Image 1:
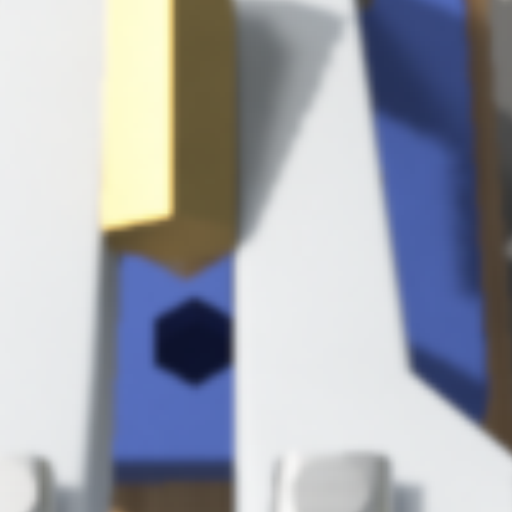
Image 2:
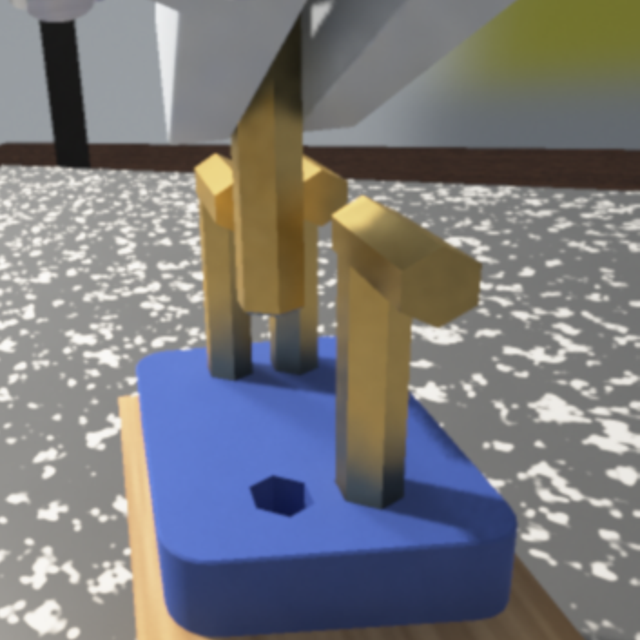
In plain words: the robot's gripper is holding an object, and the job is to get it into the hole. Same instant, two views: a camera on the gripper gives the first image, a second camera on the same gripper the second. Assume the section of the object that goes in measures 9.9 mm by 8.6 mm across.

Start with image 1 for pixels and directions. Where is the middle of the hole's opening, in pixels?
(194, 341)
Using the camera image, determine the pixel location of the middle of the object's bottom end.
(185, 232)
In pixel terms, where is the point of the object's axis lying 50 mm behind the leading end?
(173, 4)
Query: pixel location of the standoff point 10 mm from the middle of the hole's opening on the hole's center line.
(192, 319)
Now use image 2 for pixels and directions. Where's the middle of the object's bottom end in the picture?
(270, 306)
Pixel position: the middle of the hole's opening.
(280, 495)
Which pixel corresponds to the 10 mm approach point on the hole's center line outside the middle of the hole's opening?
(279, 440)
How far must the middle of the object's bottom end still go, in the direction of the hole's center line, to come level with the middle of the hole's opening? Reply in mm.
31 mm
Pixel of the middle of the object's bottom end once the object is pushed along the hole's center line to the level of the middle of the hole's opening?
(274, 481)
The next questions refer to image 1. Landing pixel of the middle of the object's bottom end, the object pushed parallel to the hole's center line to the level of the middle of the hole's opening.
(193, 309)
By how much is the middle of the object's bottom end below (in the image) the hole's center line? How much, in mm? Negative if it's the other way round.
-3
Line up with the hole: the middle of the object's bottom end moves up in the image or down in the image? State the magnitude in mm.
Down, 3 mm
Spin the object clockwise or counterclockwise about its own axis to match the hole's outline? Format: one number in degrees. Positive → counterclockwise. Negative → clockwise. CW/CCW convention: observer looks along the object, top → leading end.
0
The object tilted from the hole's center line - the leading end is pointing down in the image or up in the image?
Down
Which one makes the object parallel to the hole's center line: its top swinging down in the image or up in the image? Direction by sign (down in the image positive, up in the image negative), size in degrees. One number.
3
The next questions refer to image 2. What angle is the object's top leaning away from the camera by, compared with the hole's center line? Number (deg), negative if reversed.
3
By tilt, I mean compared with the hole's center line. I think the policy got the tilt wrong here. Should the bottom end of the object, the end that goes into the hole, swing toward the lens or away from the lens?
away
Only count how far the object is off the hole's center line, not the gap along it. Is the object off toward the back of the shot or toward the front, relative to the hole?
Toward the back
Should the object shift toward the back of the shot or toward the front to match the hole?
Toward the front
